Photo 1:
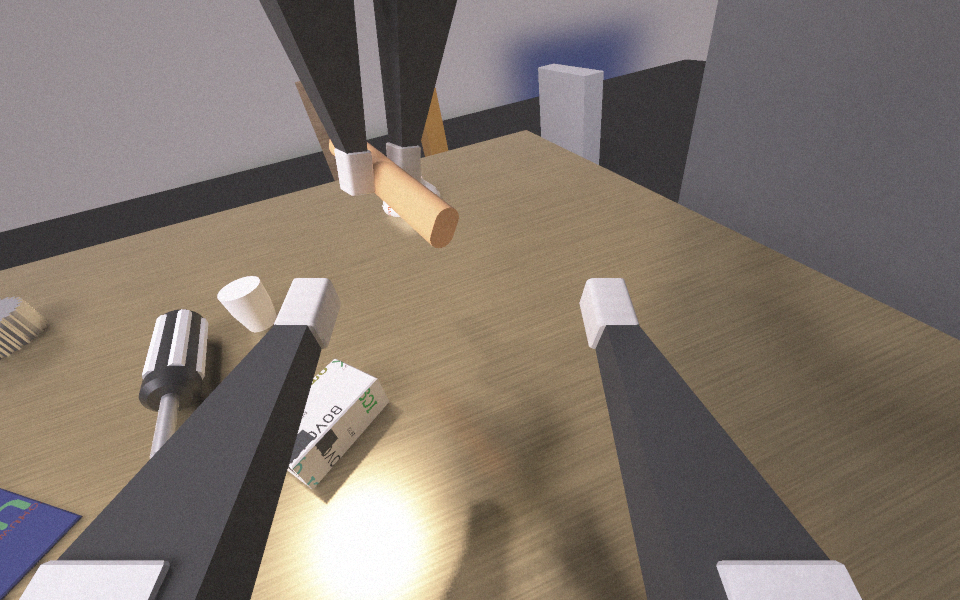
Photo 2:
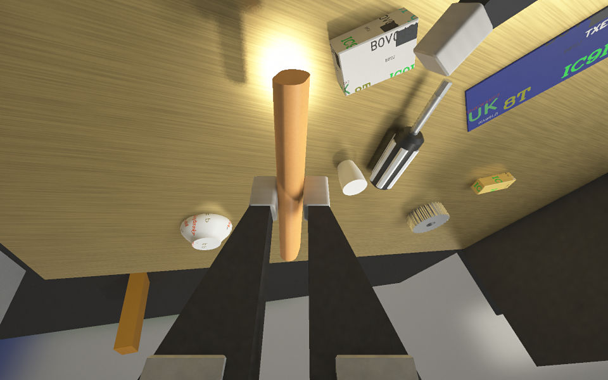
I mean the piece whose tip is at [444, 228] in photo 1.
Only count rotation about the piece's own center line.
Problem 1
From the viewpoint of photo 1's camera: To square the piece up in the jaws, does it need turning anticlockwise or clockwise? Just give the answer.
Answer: anticlockwise
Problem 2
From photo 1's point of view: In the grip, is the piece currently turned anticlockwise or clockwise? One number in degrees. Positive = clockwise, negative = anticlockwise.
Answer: +15
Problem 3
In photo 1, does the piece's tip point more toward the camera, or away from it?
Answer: toward
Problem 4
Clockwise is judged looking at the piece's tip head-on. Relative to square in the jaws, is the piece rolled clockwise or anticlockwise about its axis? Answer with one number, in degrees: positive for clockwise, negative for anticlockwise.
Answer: +15
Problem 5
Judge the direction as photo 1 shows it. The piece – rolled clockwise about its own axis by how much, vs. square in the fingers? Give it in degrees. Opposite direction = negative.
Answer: +15
